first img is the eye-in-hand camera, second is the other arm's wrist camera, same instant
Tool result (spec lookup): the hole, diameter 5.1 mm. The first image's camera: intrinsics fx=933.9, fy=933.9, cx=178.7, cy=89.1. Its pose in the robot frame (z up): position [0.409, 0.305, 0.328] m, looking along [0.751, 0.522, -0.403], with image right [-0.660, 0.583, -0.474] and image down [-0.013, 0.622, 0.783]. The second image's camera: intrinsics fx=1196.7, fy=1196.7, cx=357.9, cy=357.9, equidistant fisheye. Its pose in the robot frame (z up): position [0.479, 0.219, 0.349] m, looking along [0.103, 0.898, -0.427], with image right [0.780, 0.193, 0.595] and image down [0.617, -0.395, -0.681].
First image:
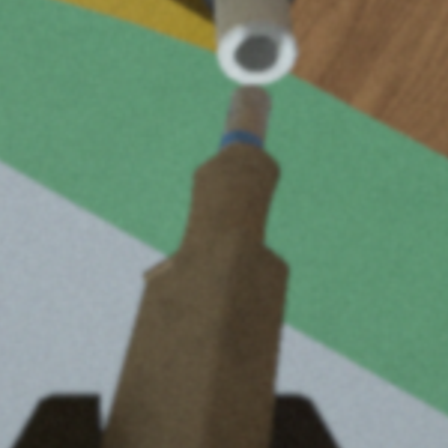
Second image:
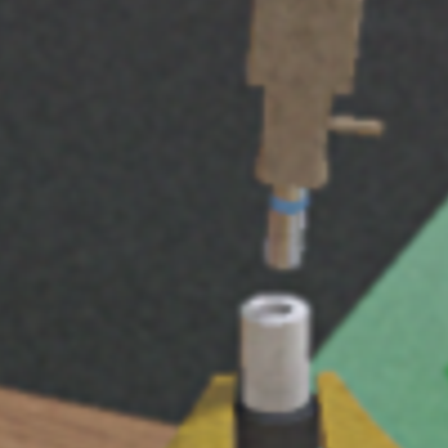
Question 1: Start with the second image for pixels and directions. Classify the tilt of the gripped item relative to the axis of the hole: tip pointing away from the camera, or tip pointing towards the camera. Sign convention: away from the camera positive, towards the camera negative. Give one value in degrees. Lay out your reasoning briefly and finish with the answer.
If it were straight, the gripped item would be seen about 70° from end-on
It's seen about 60° from end-on
Its rear end leans 70 - 60 = 10° towards the camera, so its tip points away from the camera
Final answer: 10

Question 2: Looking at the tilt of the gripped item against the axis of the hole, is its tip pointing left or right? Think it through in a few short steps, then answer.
Tip at (283, 260)
30 mm back along its center line: (303, 43)
If it were straight, that would be at (279, 32)
The difference has a component of 23.1 px right
At about 8.26 px/mm, that's 23.1 / 8.26 = 2.8 mm
Its rear end leans asin(2.8 / 30) = 5° that way, so its tip points left
Final answer: Left

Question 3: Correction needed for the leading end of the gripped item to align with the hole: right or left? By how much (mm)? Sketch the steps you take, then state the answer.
Tip at (283, 260), hole at (274, 308)
Gap along the axis ≈ 6.9 mm
Pushed straight in, it lands at (284, 308)
Its miss has a component of 9.9 px right
Scale that way ≈ 7.51 px/mm
Offset = 9.9 / 7.51 = 1.3 mm
Final answer: Left, 1.3 mm

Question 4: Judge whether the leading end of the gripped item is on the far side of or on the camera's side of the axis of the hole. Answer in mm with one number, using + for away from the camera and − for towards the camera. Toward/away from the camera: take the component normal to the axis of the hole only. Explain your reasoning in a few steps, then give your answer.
The second image: tip at (283, 260), hole at (274, 308)
The first image: tip at (251, 100), hole at (257, 55)
Let g be the gap along the axis, d the offset away from the second image's camera, and s the offset to the right in the second image
s ≈ 1.3 mm
In the second image it looks 6.2 mm out along the axis: 0.92 g + 0.38 d = 6.2
In the first image it looks -1.2 mm across the axis (right is positive): 0.68 d - 0.74 s = -1.2
Solving: g = 6.9 mm, d = -0.4 mm
Final answer: -0.4
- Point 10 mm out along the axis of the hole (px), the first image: (264, 112)
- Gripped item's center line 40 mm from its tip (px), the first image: (184, 427)
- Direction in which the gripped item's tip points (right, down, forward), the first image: [0.18, -0.59, 0.79]
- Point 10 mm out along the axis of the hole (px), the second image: (272, 237)
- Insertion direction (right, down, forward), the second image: [-0.01, 0.91, 0.42]
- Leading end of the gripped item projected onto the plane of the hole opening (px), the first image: (247, 61)

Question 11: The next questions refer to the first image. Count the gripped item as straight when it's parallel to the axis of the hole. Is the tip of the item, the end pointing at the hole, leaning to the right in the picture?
Yes

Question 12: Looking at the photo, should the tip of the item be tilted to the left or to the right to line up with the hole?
To the left.

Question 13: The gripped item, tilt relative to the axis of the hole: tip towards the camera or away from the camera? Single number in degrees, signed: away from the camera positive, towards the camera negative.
3

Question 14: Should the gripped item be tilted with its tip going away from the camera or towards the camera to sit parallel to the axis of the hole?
Towards
